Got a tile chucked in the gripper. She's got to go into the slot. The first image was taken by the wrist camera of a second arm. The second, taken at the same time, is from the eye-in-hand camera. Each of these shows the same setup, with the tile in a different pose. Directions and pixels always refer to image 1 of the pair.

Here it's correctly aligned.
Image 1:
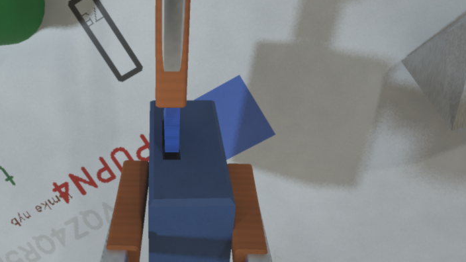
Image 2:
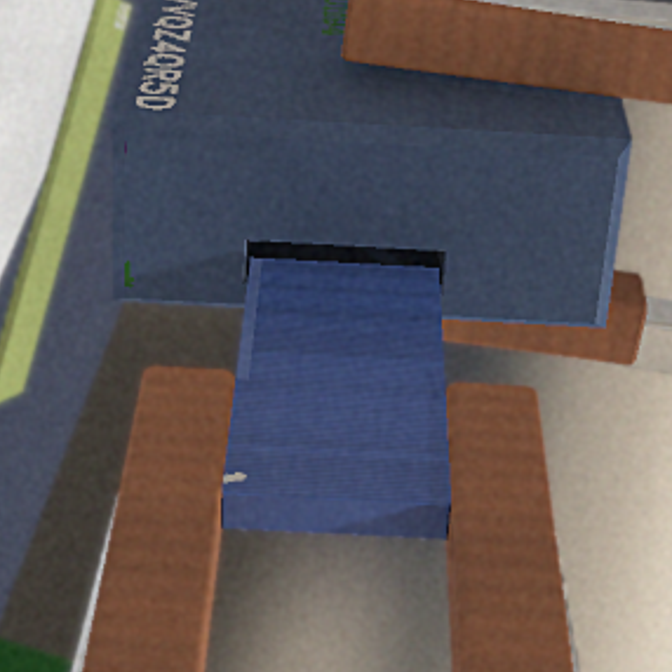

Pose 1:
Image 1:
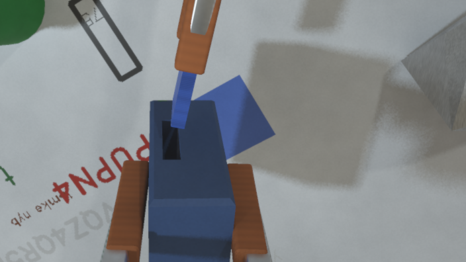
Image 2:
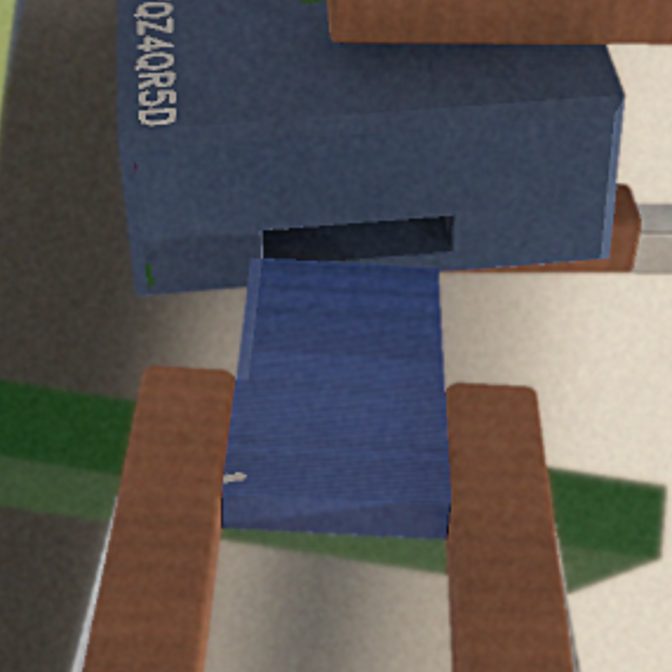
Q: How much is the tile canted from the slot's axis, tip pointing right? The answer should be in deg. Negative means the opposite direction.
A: -10
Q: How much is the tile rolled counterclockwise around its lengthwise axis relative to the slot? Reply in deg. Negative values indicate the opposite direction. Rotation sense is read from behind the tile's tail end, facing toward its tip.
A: -4
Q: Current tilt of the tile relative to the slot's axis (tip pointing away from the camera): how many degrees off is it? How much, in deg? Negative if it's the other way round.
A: -7
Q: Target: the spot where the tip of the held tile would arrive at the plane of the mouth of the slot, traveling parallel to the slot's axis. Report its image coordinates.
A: (177, 134)
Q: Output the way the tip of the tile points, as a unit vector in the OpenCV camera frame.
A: [-0.20, 0.92, 0.35]
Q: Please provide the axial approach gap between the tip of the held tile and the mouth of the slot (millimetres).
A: 7.6 mm

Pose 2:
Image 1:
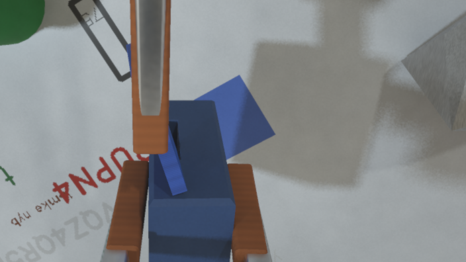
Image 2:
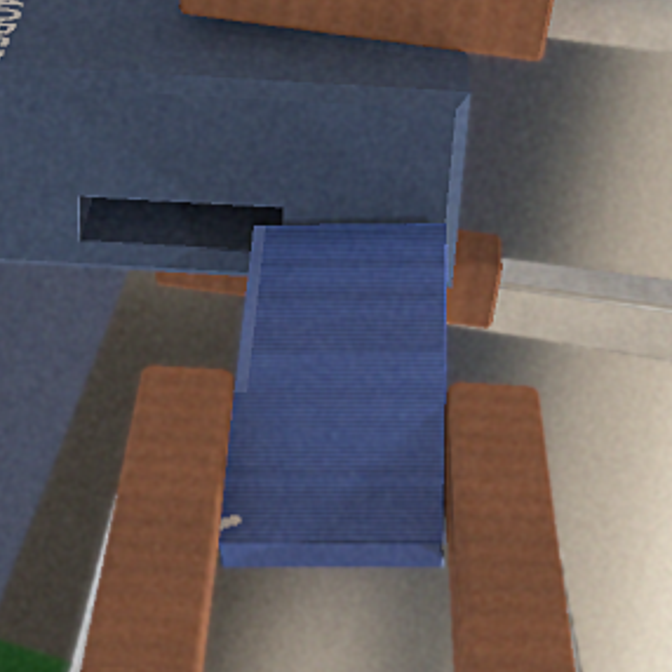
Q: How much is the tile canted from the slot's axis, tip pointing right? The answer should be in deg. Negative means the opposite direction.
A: 16
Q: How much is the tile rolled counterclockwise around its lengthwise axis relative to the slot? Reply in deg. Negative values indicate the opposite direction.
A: 7
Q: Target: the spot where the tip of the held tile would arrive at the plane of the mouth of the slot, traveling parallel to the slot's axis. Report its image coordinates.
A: (174, 175)
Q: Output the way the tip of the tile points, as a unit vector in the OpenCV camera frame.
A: [0.25, 0.85, 0.46]
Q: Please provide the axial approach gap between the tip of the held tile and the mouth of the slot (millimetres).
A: 1.3 mm
